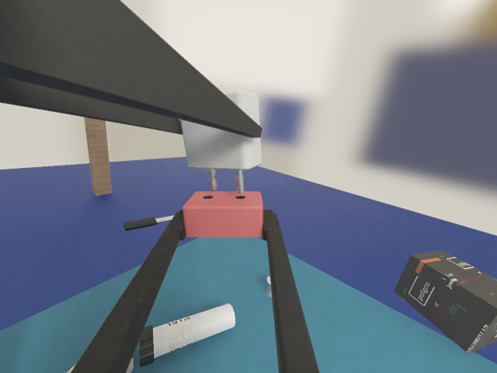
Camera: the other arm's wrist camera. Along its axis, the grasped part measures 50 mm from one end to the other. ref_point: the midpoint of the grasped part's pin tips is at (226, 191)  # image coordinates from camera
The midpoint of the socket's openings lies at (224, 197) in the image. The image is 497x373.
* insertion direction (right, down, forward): [0.00, 0.96, 0.28]
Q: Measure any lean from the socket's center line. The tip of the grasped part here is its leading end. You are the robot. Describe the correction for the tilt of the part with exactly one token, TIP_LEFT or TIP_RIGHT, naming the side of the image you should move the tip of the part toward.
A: TIP_LEFT
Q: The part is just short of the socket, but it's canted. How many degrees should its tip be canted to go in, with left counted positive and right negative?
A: +4°
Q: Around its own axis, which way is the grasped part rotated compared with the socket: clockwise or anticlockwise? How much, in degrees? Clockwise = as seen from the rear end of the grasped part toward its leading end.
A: 28° clockwise
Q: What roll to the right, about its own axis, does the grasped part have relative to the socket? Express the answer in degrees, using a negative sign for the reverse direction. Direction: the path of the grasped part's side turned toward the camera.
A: -28
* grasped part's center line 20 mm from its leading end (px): (223, 157)
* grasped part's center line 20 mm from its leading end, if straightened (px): (225, 157)
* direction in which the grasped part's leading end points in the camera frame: [0.07, 0.96, 0.28]
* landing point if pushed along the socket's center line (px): (227, 196)
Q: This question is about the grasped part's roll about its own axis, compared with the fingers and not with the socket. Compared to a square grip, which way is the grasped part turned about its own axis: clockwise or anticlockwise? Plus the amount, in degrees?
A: 12° anticlockwise
